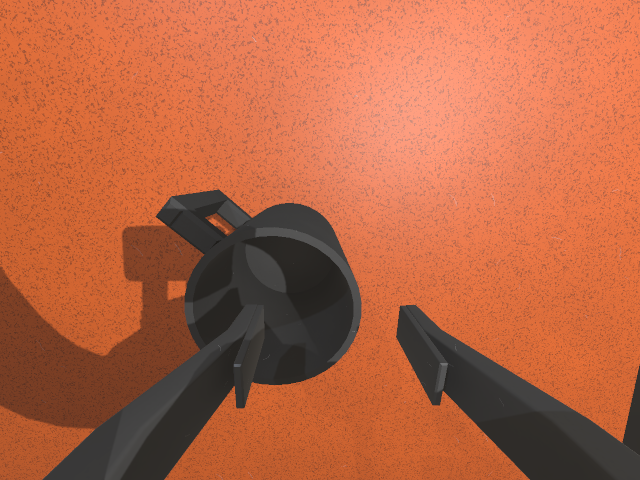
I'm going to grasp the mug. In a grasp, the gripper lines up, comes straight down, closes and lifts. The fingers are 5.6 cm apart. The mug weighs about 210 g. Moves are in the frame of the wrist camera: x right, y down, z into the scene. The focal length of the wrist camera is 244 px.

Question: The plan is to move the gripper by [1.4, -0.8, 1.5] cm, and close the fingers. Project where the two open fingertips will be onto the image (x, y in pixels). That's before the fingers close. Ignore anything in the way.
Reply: [300, 294] and [415, 295]

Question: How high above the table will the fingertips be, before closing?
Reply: 7.9 cm

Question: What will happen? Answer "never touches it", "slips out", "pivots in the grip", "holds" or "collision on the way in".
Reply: holds

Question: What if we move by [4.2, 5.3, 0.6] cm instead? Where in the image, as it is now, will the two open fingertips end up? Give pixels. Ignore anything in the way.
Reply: [363, 436] and [487, 434]

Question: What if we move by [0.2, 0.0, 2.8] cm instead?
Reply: [280, 303] and [384, 304]

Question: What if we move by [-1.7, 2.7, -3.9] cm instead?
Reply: [160, 478] and [378, 472]

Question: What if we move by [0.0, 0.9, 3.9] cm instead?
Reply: [279, 314] and [376, 314]
